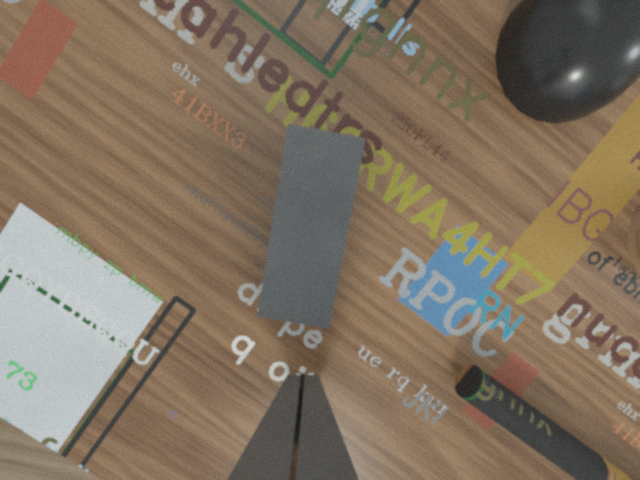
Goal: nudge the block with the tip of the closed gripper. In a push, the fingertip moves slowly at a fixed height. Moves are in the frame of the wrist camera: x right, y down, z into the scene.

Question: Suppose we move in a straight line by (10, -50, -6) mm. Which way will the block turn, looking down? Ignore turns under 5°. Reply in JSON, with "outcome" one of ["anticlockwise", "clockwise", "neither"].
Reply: {"outcome": "anticlockwise"}

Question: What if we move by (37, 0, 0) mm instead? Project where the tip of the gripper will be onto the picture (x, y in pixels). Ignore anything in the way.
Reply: (382, 385)
